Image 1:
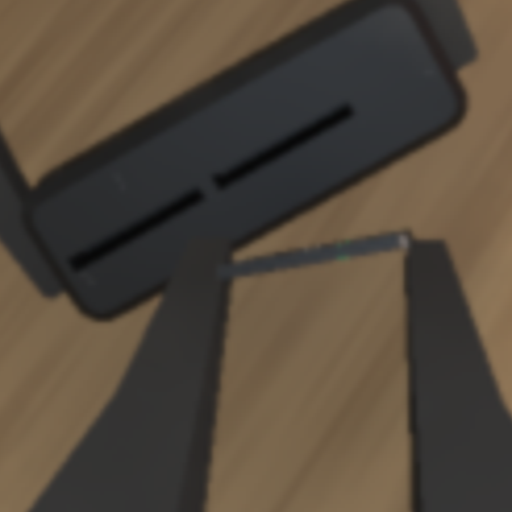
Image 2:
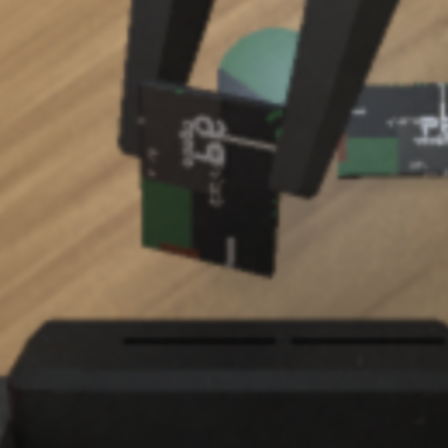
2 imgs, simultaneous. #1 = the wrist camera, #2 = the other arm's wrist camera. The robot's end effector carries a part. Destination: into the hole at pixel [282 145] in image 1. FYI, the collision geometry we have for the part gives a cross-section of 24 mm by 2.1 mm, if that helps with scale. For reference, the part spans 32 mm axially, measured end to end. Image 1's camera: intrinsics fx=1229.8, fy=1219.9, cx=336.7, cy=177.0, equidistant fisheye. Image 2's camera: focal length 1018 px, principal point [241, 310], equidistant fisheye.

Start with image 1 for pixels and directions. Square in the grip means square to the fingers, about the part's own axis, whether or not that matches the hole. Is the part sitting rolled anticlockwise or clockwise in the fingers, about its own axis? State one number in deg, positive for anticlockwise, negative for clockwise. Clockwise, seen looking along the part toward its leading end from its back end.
11
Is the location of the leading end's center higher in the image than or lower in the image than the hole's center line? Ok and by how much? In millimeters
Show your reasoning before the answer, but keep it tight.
Leading end at [336, 248], hole at [282, 145]
Gap along the axis ≈ 8.0 mm
Pushed straight in, it lands at [332, 235]
Its miss has a component of 90.8 px toward the bottom of the picture
Scale that way ≈ 6.11 px/mm
Offset = 90.8 / 6.11 = 14.9 mm
Answer: 14.9 mm lower
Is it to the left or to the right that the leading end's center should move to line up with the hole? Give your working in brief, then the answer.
Leading end at [336, 248], hole at [282, 145]
Gap along the axis ≈ 8.0 mm
Pushed straight in, it lands at [332, 235]
Its miss has a component of 49.1 px to the right
Scale that way ≈ 6.3 px/mm
Offset = 49.1 / 6.3 = 7.8 mm
Answer: Left
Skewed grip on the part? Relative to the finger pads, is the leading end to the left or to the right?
Right
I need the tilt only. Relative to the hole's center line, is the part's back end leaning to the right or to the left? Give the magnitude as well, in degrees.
11 degrees left
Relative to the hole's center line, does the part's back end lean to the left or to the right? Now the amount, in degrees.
11 degrees left
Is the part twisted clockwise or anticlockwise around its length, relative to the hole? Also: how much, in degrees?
19 degrees clockwise
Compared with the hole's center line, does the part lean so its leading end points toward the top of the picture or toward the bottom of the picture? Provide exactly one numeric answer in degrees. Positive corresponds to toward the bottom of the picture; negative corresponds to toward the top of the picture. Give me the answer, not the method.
13
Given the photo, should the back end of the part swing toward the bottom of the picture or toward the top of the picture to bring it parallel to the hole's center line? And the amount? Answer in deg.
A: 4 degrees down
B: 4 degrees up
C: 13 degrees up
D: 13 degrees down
D
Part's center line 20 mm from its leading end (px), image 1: [319, 253]
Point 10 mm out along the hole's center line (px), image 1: [285, 157]
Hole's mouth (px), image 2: [199, 340]
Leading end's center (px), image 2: [207, 260]
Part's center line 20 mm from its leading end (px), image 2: [209, 159]
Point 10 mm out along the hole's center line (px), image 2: [197, 281]
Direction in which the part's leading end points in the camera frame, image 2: [-0.03, 0.78, 0.62]
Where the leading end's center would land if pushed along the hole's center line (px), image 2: [208, 303]
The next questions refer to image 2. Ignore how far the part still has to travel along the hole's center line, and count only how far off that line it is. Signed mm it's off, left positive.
-1.7 mm
